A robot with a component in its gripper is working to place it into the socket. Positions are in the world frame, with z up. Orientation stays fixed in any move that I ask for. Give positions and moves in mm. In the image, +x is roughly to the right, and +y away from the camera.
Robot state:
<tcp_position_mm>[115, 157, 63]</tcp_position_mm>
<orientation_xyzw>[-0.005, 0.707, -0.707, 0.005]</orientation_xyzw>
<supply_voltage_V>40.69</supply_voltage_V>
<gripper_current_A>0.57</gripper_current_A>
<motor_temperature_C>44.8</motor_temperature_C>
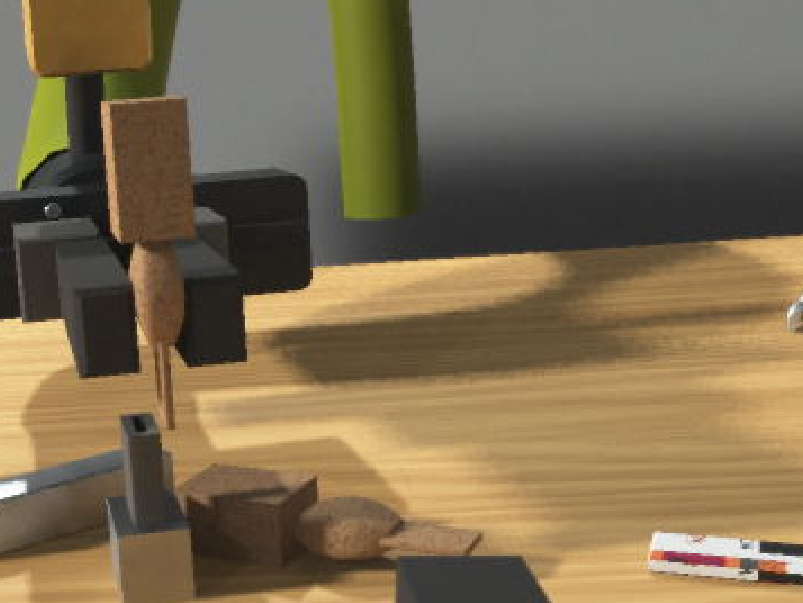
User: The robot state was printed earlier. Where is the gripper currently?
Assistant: [115, 157, 63]

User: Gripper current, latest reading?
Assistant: 0.57 A
